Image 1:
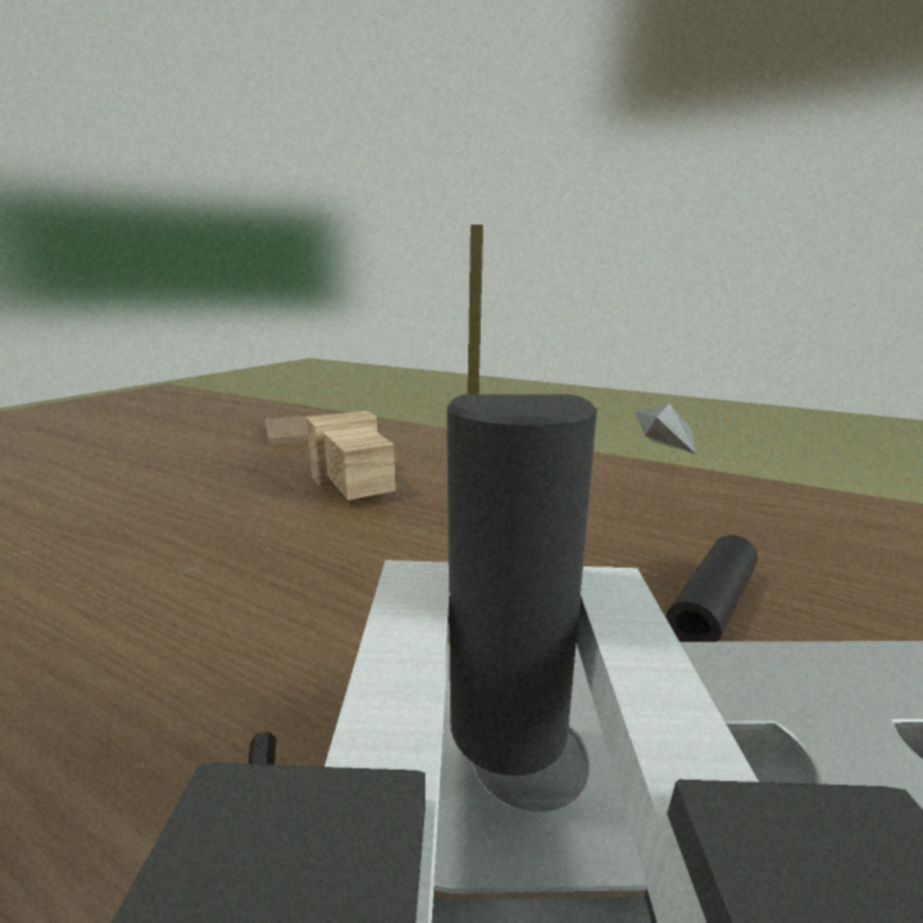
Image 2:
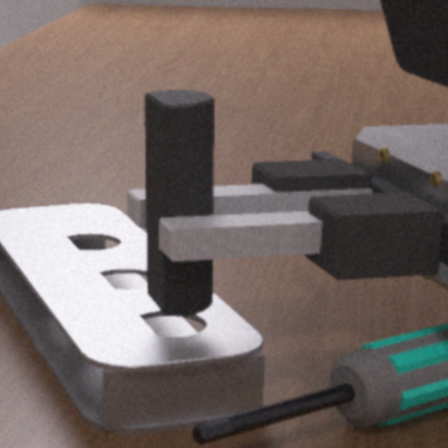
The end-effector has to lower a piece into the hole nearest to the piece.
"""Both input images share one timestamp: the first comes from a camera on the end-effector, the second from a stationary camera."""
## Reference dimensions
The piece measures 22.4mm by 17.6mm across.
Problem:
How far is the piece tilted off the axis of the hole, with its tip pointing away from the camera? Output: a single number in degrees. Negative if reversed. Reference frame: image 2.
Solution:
1
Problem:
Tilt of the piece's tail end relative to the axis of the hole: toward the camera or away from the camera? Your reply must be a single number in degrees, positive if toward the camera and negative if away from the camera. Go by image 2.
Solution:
1
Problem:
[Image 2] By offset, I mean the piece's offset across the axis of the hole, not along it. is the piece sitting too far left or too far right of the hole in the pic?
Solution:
too far right
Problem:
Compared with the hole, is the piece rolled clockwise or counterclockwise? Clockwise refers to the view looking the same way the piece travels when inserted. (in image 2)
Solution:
clockwise
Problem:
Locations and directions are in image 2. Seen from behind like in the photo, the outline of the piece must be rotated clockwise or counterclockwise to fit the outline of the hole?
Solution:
counterclockwise
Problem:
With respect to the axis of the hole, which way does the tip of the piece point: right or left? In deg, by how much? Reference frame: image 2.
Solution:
right, 1°
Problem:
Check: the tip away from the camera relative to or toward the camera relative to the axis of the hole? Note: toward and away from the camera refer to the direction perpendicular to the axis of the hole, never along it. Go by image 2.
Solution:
toward
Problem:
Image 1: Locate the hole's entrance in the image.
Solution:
(528, 752)
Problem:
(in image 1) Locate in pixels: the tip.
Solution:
(508, 725)
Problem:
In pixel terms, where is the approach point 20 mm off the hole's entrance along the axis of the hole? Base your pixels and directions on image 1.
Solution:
(535, 672)
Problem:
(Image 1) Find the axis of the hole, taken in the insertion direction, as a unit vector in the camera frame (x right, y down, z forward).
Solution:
[-0.01, 0.94, 0.34]
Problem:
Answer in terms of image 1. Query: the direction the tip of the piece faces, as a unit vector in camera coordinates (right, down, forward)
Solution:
[0.00, 0.95, 0.32]
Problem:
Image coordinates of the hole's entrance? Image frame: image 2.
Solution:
(169, 323)
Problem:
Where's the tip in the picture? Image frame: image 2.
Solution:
(175, 304)
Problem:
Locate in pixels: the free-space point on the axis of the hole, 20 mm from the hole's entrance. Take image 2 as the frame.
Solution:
(170, 260)
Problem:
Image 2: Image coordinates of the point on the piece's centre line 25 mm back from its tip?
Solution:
(175, 224)
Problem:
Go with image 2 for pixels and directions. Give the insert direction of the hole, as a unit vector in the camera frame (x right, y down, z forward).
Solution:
[0.01, 0.95, 0.32]
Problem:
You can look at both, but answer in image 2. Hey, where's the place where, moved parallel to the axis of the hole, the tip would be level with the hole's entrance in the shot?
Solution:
(175, 328)
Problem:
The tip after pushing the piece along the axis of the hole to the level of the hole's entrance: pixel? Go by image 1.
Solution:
(506, 754)
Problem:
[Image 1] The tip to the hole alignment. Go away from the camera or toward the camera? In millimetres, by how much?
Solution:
away, 1.2 mm
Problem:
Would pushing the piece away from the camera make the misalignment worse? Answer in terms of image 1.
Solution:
No
